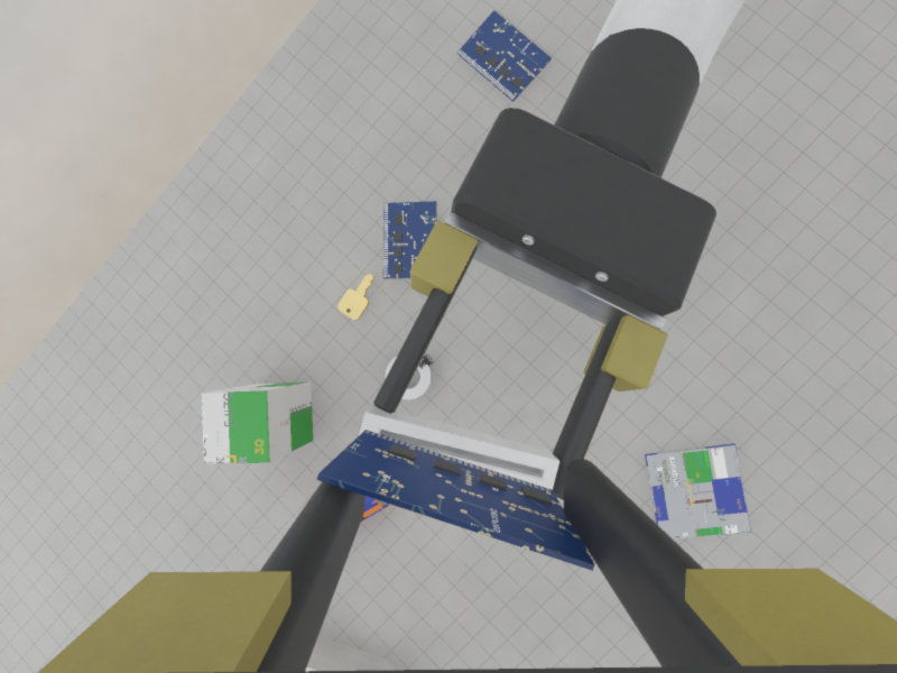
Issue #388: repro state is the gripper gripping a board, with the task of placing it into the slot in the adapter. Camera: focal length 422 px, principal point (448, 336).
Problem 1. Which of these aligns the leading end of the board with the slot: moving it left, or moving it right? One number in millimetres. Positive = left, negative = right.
-2.1
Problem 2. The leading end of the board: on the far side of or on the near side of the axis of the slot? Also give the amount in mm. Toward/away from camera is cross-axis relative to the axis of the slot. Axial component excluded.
5.1 mm to the near side
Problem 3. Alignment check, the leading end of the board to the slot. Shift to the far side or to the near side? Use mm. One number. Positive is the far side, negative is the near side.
5.1
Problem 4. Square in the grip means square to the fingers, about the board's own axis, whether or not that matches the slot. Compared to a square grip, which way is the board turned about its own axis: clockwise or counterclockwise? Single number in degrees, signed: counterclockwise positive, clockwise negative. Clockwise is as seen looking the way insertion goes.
-17
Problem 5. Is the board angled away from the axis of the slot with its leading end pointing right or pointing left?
right
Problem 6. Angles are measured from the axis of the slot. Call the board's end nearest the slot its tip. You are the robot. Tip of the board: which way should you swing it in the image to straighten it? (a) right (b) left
b
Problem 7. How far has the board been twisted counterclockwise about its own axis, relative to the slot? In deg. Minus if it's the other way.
-3
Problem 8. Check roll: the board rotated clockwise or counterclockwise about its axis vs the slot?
clockwise
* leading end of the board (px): (457, 461)
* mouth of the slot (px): (462, 454)
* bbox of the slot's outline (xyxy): [378, 429, 544, 478]
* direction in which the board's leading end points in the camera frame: [0.04, 0.00, 1.00]
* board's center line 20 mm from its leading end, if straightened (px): (461, 482)
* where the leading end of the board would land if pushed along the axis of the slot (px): (453, 442)
